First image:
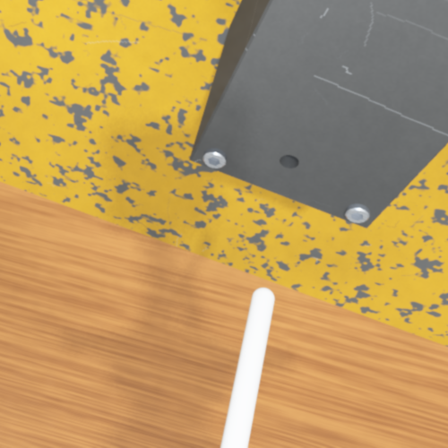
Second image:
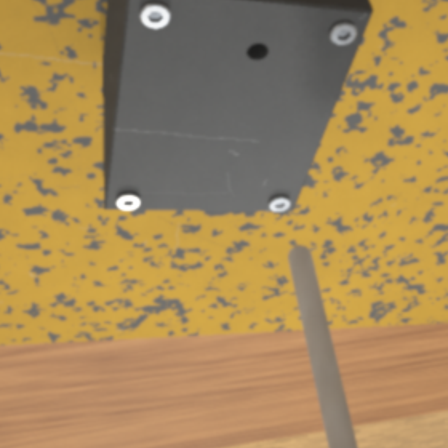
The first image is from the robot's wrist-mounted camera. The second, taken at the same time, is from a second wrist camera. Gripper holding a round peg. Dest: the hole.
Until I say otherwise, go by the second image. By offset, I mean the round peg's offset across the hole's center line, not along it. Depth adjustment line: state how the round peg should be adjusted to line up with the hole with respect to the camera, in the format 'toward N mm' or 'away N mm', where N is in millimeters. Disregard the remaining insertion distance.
toward 9.7 mm
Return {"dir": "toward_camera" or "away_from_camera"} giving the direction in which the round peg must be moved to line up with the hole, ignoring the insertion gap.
{"dir": "toward_camera"}
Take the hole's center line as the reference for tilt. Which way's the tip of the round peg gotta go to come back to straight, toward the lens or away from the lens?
Away
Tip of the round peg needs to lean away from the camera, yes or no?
Yes
